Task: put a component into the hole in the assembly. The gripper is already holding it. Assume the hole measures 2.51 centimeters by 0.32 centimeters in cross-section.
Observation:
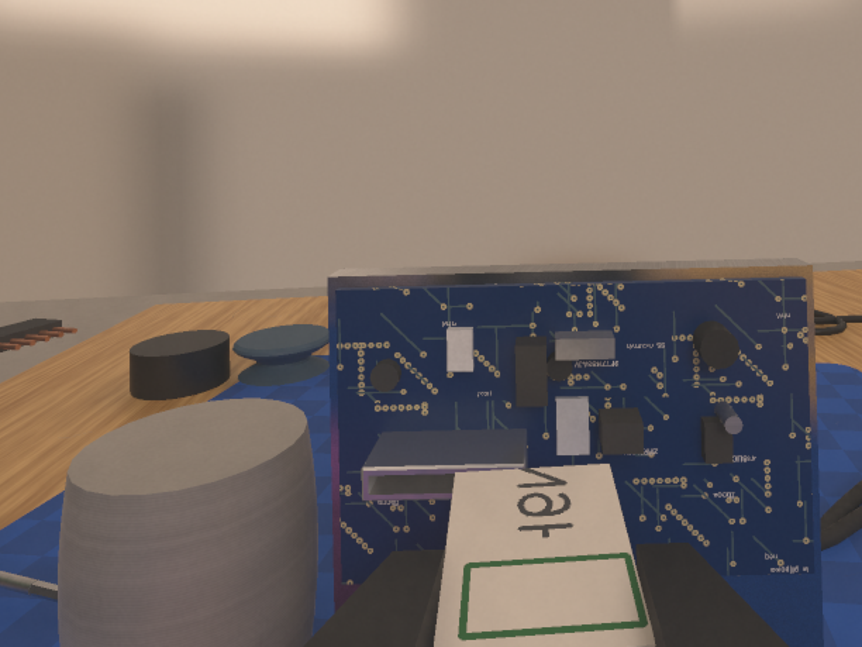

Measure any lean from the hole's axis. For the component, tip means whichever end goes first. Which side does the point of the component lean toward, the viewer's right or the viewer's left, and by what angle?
The viewer's left, 4°
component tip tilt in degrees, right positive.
-4
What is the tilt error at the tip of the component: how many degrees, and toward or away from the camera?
7° toward the camera
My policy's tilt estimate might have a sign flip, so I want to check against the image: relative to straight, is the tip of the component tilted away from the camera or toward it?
The tip is tilted toward the camera.
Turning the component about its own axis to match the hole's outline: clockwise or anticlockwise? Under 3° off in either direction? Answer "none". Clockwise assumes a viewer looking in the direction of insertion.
none
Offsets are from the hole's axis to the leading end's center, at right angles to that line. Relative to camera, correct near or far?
Far
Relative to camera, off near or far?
Near
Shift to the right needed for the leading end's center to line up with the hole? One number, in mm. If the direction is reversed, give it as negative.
-14.0
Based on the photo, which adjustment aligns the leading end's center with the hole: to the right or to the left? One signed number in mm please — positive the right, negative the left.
-14.0
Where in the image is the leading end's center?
(532, 473)
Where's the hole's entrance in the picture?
(443, 483)
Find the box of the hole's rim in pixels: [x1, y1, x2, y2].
[368, 472, 518, 494]
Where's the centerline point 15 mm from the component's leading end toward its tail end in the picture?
(537, 544)
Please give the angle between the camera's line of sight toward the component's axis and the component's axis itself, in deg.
34
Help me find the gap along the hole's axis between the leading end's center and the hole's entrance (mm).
7.6
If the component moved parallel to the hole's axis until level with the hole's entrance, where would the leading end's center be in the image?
(533, 450)
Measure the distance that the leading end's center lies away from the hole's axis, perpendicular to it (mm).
16.1
